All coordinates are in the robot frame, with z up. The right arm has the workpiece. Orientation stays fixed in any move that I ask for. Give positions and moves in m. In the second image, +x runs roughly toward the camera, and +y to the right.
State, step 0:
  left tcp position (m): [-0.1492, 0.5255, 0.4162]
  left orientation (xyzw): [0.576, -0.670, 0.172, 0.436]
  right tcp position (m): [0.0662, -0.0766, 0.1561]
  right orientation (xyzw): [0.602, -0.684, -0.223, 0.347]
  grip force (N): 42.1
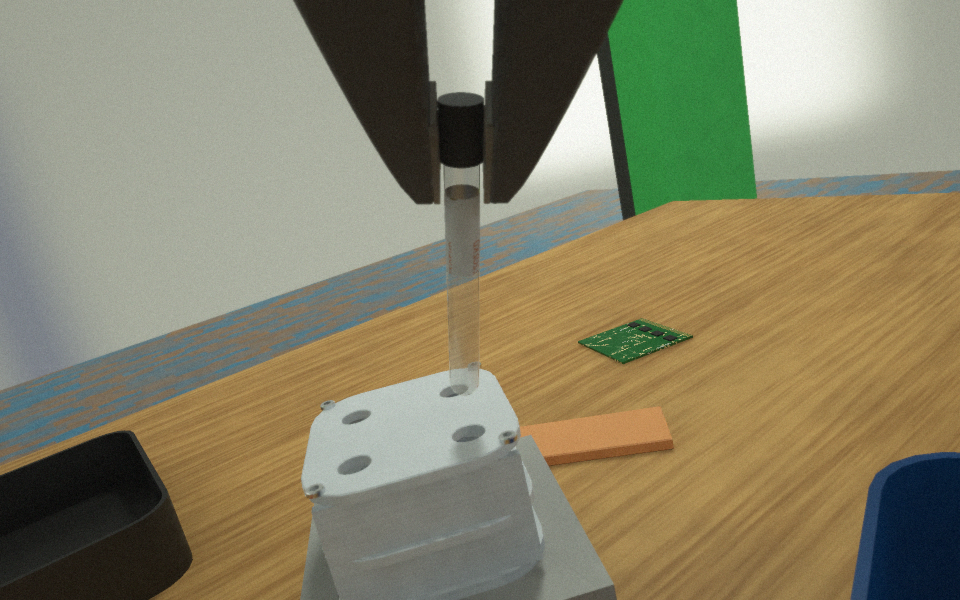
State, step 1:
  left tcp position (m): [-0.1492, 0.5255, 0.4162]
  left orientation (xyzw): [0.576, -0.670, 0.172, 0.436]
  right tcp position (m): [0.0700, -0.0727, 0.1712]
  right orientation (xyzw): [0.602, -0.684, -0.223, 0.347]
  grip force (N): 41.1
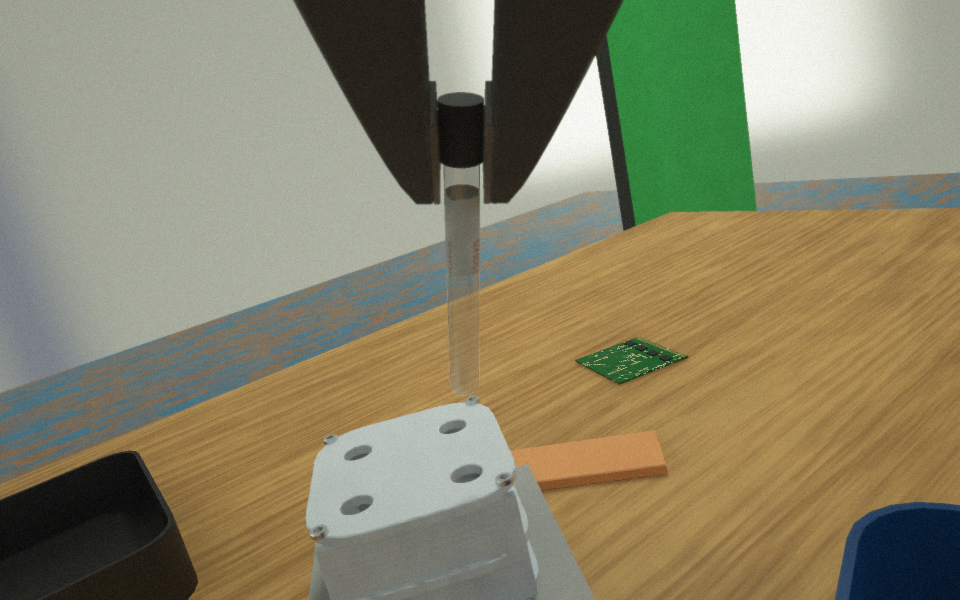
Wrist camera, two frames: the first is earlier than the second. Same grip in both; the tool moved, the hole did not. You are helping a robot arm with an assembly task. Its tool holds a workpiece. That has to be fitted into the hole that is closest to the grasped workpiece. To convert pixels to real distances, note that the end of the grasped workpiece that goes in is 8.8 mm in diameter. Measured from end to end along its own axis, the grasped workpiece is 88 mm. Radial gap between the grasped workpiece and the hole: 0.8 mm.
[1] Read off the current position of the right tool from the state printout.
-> [0.0700, -0.0727, 0.1712]

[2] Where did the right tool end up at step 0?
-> [0.0662, -0.0766, 0.1561]

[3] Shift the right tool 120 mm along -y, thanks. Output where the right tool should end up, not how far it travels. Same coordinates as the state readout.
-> [0.0700, -0.1927, 0.1712]
